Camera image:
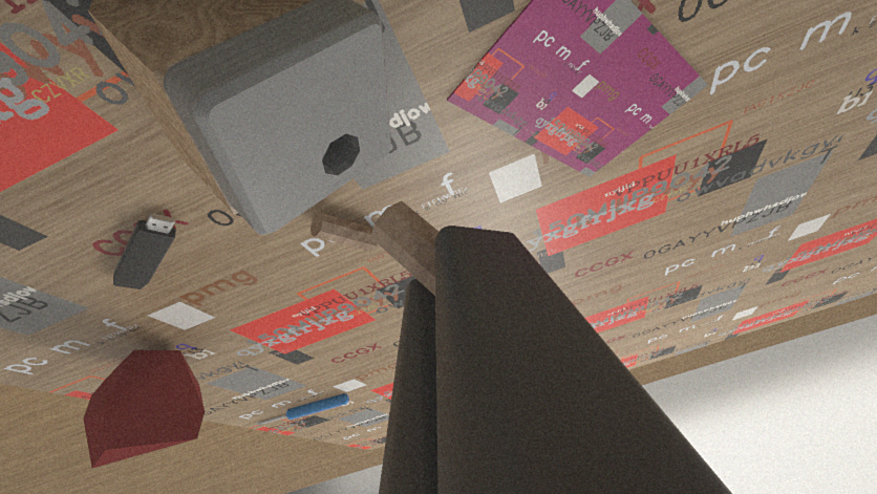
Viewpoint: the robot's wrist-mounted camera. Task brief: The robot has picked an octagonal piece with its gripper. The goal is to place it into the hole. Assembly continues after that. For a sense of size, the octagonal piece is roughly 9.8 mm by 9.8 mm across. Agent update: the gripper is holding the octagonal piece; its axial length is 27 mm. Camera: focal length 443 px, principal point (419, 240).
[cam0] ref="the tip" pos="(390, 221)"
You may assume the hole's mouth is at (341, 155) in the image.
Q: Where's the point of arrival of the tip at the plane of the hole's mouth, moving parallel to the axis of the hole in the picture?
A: (312, 155)
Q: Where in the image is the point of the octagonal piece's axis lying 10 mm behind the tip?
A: (423, 250)
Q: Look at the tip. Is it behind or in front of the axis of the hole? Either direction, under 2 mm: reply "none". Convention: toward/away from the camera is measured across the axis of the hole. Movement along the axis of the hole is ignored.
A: In front
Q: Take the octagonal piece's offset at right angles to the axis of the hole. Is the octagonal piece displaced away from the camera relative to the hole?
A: No
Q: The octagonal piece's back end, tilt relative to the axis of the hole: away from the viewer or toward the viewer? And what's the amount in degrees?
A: Away, 1°
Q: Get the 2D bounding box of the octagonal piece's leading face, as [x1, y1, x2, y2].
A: [371, 201, 407, 241]
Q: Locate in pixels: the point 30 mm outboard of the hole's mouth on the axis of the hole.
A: (426, 223)
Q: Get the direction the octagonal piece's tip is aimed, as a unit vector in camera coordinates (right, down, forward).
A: [-0.70, -0.60, 0.39]
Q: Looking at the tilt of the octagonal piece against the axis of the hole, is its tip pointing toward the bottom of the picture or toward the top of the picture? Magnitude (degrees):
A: 0°
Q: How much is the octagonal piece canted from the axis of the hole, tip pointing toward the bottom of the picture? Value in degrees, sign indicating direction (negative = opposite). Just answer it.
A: 0
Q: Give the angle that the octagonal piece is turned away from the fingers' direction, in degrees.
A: 37°
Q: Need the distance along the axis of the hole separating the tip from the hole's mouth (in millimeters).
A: 27.1 mm
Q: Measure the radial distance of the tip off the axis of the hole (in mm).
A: 9.5 mm
